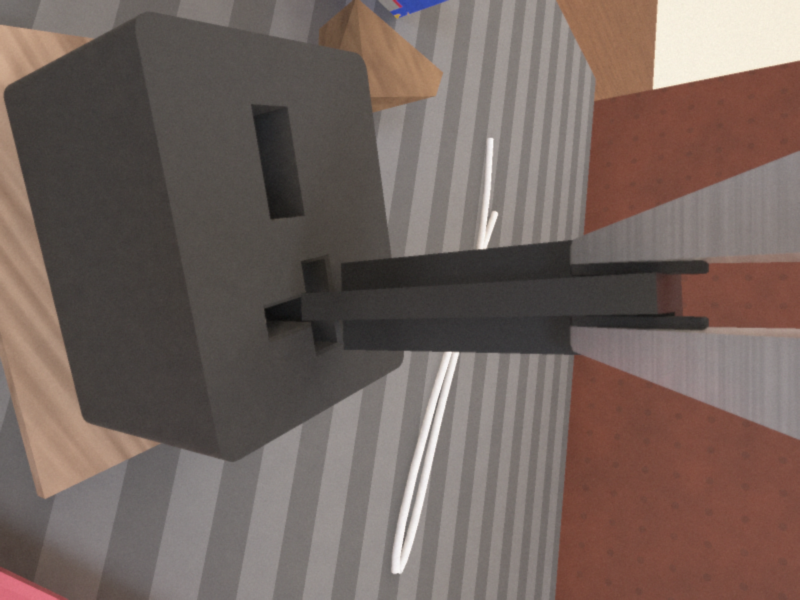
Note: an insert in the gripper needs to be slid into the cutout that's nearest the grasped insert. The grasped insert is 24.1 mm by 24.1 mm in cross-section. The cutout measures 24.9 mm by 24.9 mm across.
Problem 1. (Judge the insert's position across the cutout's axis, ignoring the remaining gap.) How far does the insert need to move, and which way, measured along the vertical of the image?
1.5 mm toward the bottom
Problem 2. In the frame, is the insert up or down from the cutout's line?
It's up from the line in the frame.
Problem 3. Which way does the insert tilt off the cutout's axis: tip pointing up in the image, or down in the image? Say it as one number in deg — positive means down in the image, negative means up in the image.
2
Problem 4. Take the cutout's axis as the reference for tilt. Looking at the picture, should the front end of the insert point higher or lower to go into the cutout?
higher
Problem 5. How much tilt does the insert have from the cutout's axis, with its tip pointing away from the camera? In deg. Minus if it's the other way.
1
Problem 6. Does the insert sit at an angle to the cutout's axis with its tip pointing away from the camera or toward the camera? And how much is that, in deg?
away, 1 degree
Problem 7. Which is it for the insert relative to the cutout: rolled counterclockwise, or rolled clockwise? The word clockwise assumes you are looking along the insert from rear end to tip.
clockwise
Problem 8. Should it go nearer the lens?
Yes
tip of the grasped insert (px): [333, 306]
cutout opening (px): [303, 311]
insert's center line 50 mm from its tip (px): [502, 299]
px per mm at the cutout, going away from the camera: 2.6
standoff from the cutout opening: 5.9 mm
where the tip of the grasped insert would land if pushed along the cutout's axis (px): [317, 306]
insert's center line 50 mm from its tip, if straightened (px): [504, 309]
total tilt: 2 degrees
